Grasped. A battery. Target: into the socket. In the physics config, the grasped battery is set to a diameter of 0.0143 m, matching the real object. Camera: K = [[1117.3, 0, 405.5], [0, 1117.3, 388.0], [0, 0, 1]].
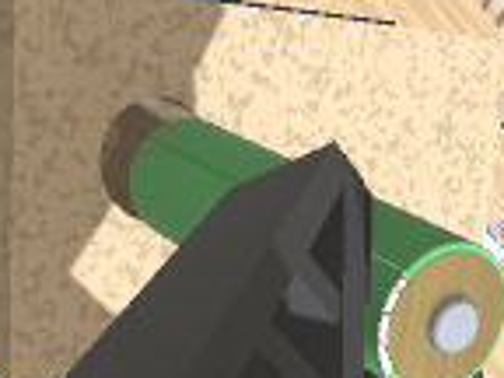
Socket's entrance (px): [158, 160]
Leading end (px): [185, 178]
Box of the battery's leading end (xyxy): [128, 117, 239, 236]
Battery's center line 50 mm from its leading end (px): [448, 322]
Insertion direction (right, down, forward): [-0.64, -0.30, 0.71]
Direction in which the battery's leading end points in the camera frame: [-0.59, -0.38, 0.71]
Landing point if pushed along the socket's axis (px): [145, 164]
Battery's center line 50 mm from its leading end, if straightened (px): [473, 276]
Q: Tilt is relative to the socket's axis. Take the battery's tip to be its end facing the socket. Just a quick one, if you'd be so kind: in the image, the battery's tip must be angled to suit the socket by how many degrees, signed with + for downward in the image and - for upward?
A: +5°
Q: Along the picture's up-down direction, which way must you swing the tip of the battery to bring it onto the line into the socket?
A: Downward
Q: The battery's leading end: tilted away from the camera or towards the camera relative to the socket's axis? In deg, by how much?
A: Away, 1°
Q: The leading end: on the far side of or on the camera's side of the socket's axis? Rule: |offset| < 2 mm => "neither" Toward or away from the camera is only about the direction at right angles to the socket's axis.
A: neither
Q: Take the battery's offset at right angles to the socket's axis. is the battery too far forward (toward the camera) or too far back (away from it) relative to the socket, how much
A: too far forward, 2 mm
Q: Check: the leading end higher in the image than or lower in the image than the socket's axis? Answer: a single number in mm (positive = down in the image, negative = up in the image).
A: +1
